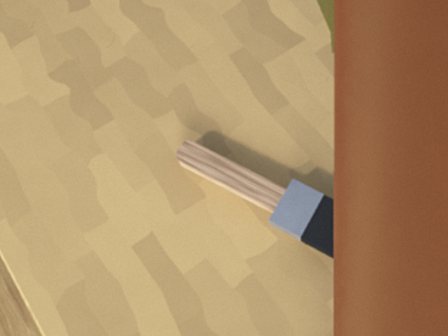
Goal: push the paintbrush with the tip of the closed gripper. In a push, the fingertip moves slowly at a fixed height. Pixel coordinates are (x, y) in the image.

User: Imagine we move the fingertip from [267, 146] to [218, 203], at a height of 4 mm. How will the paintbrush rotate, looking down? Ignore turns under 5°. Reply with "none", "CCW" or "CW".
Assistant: CCW
